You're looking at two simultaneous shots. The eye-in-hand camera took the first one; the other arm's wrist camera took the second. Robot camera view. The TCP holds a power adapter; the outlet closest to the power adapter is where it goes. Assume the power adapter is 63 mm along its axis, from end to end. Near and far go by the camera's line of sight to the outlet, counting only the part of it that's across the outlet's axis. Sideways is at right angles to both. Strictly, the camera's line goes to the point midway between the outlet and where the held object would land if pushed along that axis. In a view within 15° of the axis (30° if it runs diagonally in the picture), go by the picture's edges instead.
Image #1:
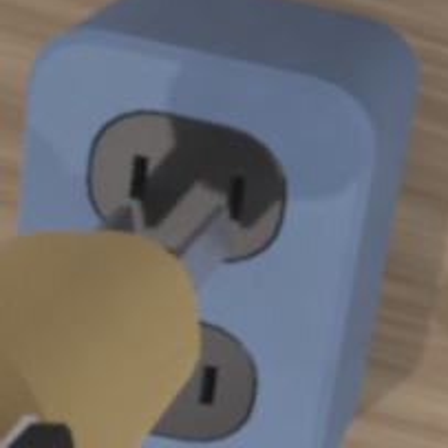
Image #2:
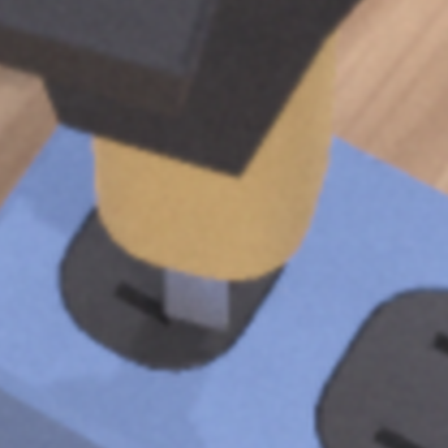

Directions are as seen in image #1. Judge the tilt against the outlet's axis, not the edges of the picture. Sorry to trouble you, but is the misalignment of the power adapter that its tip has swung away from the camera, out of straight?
Yes

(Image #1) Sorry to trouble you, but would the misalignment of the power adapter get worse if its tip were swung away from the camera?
Yes

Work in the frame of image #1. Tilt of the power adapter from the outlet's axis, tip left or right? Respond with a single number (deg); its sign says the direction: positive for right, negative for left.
+2

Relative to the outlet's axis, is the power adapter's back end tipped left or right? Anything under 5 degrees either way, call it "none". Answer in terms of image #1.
none

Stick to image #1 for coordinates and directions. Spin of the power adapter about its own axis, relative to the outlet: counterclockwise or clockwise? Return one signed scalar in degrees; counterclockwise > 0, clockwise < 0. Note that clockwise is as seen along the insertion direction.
+14

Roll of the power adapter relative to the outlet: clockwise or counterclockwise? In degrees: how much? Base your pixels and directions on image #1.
Counterclockwise, 14 degrees

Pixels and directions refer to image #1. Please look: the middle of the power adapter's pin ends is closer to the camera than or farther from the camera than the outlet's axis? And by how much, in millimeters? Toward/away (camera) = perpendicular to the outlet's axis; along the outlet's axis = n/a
Farther, 3.8 mm

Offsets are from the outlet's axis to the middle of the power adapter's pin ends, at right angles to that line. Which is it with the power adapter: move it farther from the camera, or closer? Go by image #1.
Move it closer to the camera, 3.8 mm.
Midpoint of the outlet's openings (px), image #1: [186, 188]
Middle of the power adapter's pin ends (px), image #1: [178, 225]
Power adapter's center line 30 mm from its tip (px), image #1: [34, 375]
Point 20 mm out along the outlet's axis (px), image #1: [101, 281]
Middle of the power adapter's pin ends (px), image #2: [213, 267]
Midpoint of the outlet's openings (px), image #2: [174, 258]
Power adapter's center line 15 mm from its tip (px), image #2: [213, 195]
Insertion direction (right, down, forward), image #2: [0.06, 0.59, 0.80]
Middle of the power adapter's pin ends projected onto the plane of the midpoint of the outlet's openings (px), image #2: [212, 276]
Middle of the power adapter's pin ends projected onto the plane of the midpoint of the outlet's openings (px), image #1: [185, 217]

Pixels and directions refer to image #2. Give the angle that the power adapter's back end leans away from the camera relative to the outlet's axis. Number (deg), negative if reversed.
+1

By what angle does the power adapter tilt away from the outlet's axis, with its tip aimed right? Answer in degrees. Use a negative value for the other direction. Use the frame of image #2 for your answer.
+3
